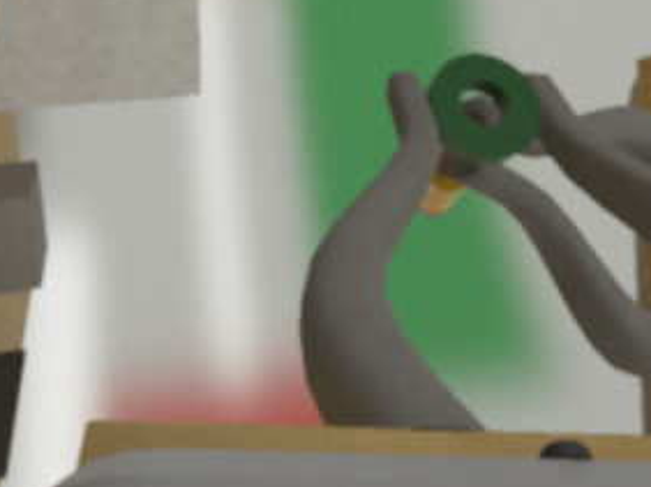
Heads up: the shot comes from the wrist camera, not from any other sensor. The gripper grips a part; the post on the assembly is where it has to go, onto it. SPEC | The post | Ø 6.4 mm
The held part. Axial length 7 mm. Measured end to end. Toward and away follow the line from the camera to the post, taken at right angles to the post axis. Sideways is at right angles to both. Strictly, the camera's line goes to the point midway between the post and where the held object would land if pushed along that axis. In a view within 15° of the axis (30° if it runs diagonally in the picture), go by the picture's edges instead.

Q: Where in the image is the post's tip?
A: (472, 122)

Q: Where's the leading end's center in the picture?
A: (475, 113)

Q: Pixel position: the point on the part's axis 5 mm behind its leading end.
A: (482, 105)

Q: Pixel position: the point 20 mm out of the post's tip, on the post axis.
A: (486, 96)

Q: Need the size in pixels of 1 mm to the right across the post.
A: 4.9

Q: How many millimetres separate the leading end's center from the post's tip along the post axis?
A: 2.4 mm

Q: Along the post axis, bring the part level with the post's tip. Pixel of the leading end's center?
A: (474, 116)

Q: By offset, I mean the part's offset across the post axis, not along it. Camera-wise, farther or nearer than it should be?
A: Farther

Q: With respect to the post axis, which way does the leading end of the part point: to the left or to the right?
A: Left

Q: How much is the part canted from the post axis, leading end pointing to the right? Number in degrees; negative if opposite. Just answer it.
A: -7

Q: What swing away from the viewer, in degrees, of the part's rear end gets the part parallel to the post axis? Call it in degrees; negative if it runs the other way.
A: -9

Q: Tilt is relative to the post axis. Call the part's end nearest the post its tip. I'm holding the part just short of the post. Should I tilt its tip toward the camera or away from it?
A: Away from the camera.
